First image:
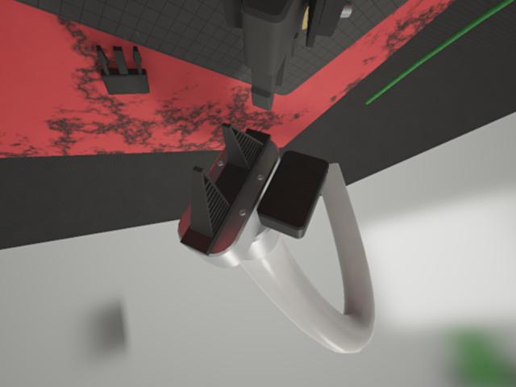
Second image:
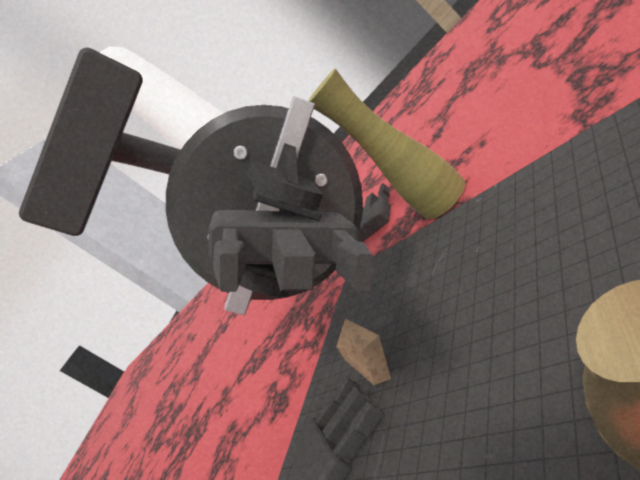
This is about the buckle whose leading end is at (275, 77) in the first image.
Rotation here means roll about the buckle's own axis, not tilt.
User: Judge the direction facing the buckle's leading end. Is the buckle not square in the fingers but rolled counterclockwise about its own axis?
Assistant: yes

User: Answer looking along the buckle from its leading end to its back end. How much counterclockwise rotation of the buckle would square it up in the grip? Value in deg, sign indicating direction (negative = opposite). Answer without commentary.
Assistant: -17

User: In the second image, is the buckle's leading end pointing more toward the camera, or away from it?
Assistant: toward

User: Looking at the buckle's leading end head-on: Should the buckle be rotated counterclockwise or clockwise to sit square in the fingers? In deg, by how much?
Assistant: clockwise, 17°

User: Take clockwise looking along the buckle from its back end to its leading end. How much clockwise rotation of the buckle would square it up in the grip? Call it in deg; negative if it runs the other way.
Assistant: -17
